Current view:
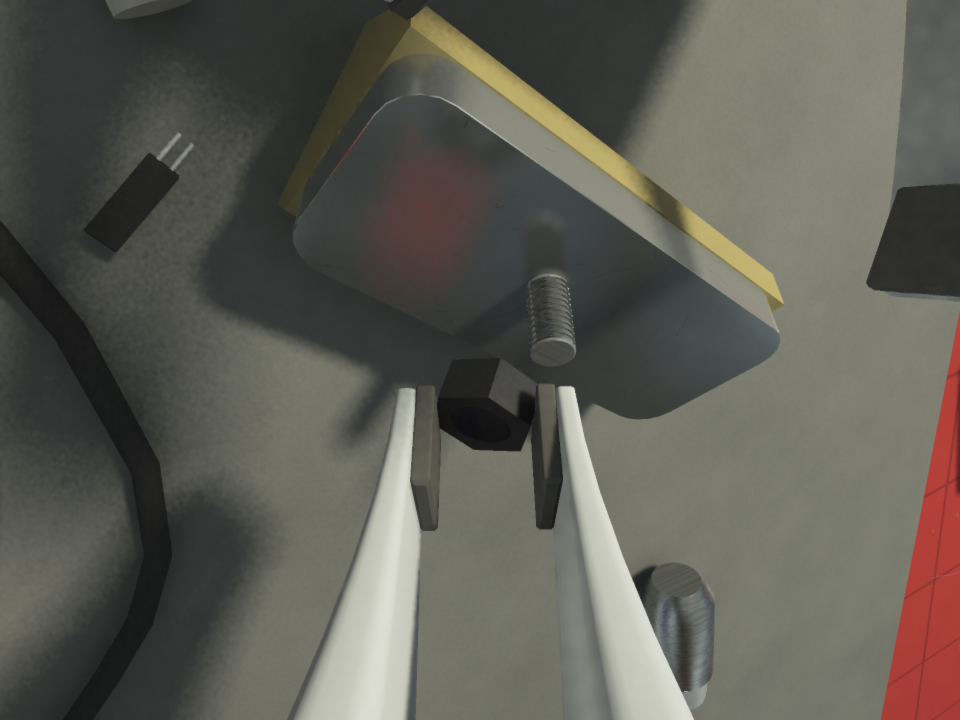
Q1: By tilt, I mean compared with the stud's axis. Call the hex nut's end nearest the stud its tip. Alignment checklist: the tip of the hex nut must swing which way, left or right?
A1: left
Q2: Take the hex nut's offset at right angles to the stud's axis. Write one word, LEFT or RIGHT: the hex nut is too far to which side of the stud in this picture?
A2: LEFT
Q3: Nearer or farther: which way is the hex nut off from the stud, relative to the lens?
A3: Nearer
